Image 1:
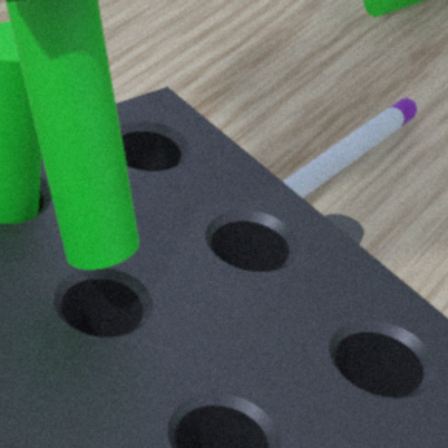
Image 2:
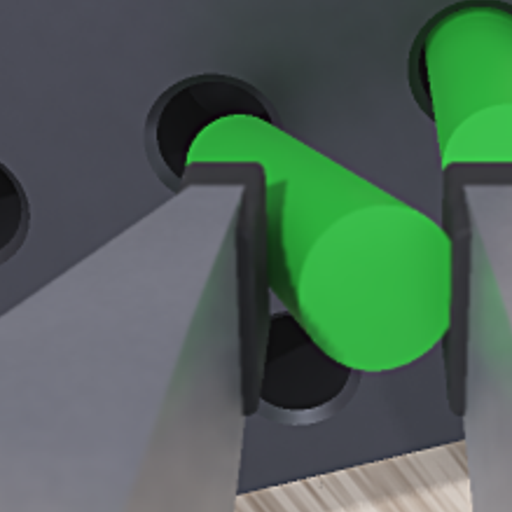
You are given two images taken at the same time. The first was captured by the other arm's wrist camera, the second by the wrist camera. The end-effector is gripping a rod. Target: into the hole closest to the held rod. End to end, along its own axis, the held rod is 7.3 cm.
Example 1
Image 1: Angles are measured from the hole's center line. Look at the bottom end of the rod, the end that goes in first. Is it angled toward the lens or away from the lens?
toward
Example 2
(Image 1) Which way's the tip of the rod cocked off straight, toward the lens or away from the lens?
Toward
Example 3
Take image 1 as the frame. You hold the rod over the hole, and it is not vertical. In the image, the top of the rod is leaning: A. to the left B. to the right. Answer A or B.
A
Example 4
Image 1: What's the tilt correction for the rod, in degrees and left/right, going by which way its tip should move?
18° left
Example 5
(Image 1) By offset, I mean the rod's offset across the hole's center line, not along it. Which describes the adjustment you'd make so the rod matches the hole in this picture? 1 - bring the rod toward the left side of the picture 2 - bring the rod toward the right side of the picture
2
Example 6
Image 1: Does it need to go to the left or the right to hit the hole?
right
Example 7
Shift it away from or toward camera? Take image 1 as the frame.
Toward
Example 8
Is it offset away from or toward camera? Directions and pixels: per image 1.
Away
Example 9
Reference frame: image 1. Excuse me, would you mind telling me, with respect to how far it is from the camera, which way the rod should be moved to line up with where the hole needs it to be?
Nearer the camera
